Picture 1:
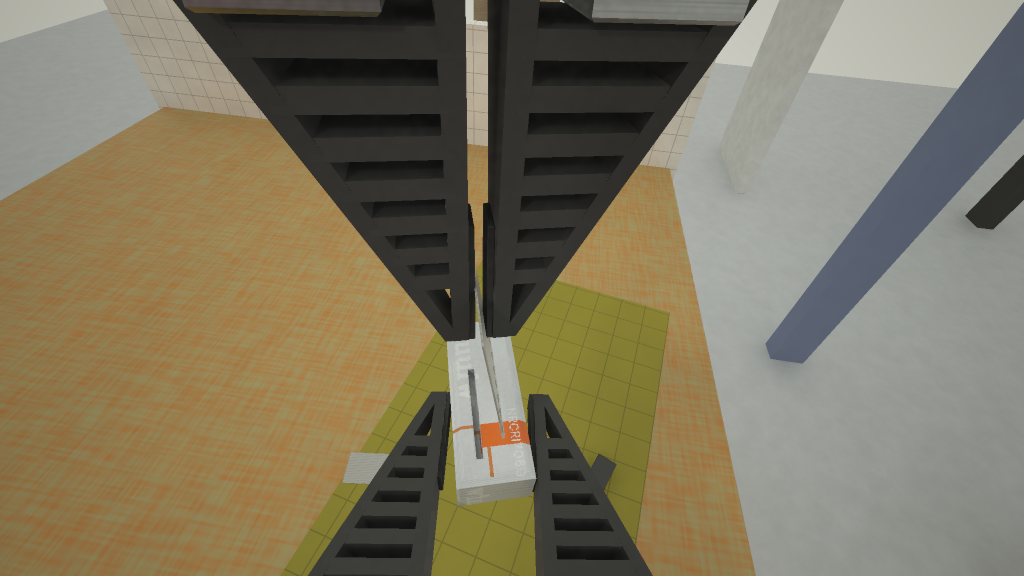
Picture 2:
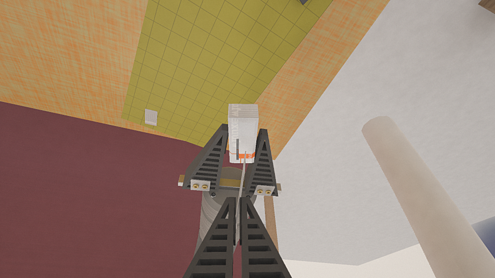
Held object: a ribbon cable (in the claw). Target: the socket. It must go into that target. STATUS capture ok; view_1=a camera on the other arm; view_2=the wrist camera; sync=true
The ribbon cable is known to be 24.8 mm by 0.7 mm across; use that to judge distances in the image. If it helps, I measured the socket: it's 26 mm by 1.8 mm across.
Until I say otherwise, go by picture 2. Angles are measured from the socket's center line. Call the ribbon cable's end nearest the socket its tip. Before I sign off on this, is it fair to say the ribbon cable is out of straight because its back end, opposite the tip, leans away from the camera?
Yes
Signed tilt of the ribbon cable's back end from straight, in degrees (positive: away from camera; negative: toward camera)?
+3°
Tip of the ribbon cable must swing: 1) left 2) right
1
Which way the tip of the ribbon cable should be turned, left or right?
It should be turned to the left.
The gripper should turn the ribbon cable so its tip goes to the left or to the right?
So the tip goes to the left.
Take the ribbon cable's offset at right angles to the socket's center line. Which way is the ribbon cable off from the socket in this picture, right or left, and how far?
Right, 5.5 mm
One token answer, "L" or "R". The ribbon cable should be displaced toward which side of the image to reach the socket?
L
